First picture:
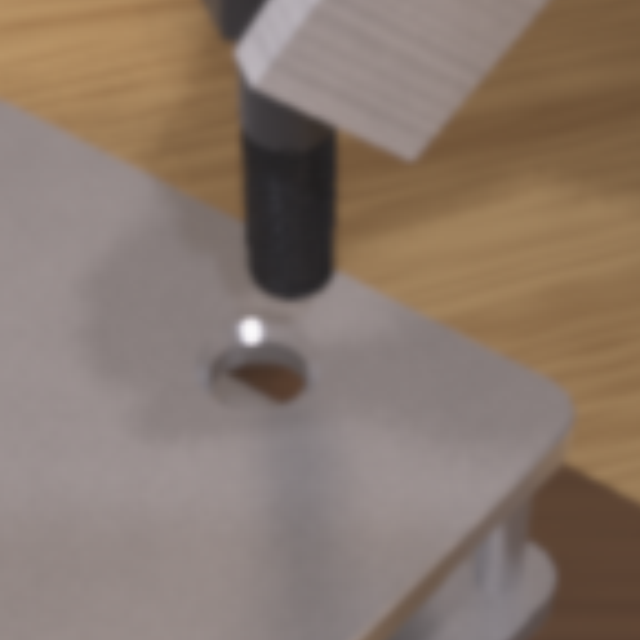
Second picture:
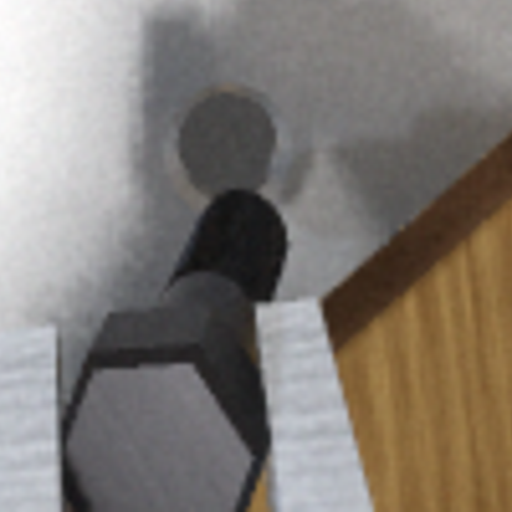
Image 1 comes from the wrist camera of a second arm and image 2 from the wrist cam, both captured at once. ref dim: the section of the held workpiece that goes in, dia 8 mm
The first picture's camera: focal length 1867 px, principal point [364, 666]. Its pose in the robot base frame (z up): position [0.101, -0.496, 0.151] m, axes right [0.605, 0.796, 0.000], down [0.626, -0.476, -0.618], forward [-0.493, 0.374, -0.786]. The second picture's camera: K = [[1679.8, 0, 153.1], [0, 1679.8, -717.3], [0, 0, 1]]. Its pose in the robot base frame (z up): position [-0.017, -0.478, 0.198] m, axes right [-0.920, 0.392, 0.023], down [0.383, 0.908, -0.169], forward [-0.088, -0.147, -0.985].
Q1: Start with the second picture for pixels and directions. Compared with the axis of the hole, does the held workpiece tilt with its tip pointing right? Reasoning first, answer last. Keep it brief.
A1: Tip at [243, 237]
30 mm back along its center line: [181, 392]
If it were straight, that would be at [276, 411]
The difference has a component of 90.2 px left
At about 14.85 px/mm, that's 90.2 / 14.85 = 6.1 mm
Its tail end leans asin(6.1 / 30) = 12° that way, so its tip points right
=> Yes
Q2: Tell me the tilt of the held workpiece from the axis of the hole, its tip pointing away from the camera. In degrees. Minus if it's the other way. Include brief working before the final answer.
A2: Tip at [243, 237]
30 mm back along its center line: [181, 392]
If it were straight, that would be at [276, 411]
The difference has a component of 34.6 px toward the camera
At about 16.18 px/mm, that's 34.6 / 16.18 = 2.1 mm
Its tail end leans asin(2.1 / 30) = 4° that way, so its tip points away from the camera
=> 4
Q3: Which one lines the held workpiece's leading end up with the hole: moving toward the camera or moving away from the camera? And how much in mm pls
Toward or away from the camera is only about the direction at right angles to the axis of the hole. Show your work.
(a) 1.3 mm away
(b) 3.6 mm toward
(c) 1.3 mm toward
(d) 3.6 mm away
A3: The second picture: tip at [243, 237], hole at [228, 151]
The first picture: tip at [291, 267], hole at [258, 365]
Let g be the gap along the axis, d the offset away from the second picture's camera, and s the offset to the right in the second picture
s ≈ -0.2 mm
In the second picture it looks 6.6 mm out along the axis: 0.31 g + 0.95 d = 6.6
In the first picture it looks 8.3 mm out along the axis: 0.74 g + 0.25 d + 0.63 s = 8.3
Solving: g = 10.2 mm, d = 3.6 mm
=> b
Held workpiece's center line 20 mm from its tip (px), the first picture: [288, 107]
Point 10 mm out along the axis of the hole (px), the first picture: [253, 280]
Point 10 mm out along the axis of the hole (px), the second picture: [236, 191]
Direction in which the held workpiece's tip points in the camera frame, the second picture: [0.19, 0.20, 0.96]
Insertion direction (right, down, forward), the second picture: [-0.02, 0.17, 0.99]
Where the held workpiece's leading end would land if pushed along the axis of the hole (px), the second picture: [234, 193]
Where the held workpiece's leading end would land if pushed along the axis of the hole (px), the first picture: [294, 354]
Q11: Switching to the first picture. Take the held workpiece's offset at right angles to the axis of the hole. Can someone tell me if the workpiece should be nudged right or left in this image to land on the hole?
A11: It should be nudged left.
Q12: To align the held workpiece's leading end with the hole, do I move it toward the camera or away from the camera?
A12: Toward
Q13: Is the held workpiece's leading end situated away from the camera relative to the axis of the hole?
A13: Yes
